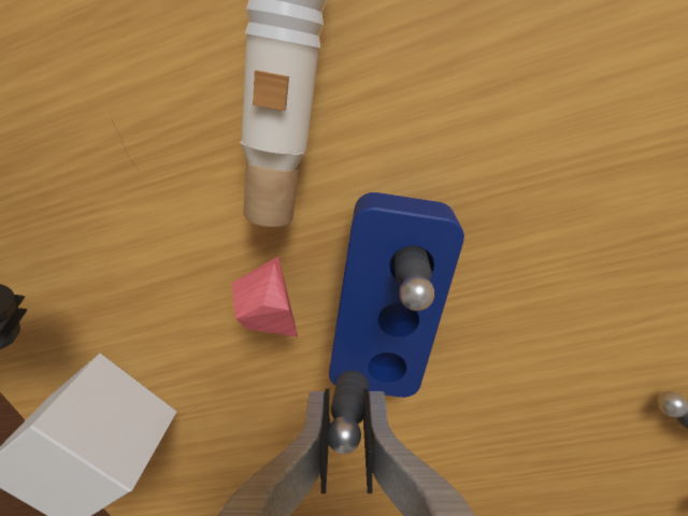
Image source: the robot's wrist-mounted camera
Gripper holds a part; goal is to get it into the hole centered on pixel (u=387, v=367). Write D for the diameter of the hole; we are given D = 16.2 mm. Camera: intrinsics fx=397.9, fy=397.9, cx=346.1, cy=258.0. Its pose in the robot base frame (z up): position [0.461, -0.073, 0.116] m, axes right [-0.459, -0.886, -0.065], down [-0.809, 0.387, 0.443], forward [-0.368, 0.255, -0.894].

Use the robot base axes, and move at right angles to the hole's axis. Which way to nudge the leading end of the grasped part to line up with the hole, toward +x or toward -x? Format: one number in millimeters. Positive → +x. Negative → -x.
-7.9
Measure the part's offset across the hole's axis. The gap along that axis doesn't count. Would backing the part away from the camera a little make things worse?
No
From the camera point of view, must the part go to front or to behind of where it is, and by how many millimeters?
To behind, 1.9 mm
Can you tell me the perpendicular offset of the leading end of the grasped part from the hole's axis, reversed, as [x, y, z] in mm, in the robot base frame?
[-7.9, -11.6, 0.0]
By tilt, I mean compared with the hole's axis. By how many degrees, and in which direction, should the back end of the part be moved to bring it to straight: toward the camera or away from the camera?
10°, away from the camera
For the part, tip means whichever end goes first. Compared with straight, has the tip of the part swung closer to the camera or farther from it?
farther
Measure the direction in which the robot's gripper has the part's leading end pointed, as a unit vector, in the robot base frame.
[-0.18, 0.03, -0.98]
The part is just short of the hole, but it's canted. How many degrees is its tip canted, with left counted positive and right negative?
-3°
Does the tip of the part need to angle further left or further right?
Further left
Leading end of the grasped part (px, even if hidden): (352, 383)
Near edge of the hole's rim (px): (387, 352)
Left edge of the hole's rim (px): (368, 367)
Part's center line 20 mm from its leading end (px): (346, 417)
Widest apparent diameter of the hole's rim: 39 px
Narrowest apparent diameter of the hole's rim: 30 px
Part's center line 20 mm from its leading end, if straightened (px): (349, 425)
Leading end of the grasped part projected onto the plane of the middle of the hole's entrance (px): (354, 363)
